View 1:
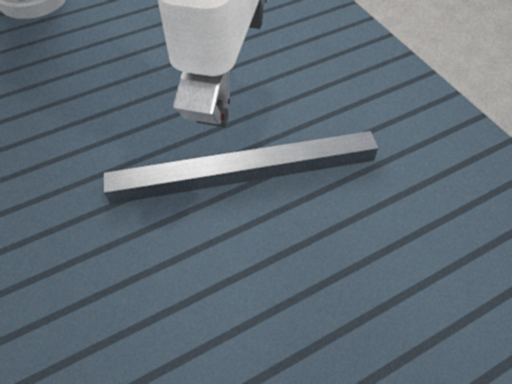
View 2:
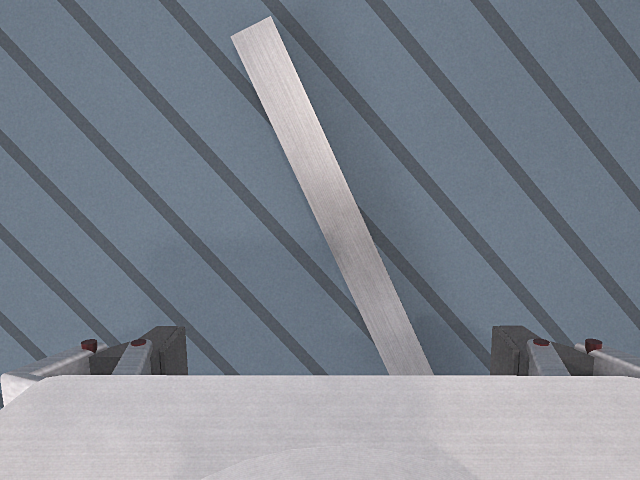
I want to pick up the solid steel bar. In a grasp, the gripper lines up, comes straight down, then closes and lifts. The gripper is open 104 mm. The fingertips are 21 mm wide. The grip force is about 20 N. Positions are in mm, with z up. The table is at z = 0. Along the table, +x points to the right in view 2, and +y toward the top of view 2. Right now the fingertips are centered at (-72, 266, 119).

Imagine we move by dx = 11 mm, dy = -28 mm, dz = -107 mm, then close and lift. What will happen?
It swings in the fingers, since they grip too far from its center of mass.
